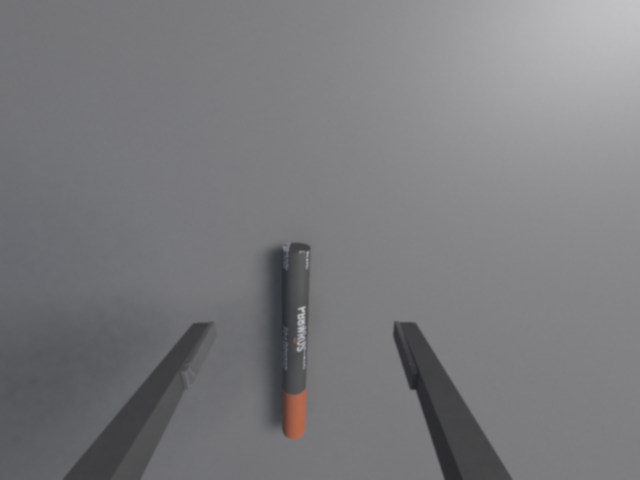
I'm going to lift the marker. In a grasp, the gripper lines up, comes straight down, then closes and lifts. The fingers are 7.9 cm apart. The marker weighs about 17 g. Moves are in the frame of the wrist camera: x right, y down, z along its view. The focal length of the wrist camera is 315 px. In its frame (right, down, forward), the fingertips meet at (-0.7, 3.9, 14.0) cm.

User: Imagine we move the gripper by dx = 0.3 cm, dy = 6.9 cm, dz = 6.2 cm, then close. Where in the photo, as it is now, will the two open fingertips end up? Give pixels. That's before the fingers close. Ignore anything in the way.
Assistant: (252, 408) and (375, 408)

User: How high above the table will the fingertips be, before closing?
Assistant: 2.1 cm

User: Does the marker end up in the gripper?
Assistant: No

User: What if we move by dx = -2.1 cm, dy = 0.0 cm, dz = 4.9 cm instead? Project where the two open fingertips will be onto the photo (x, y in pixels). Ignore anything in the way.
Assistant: (208, 306) and (338, 305)
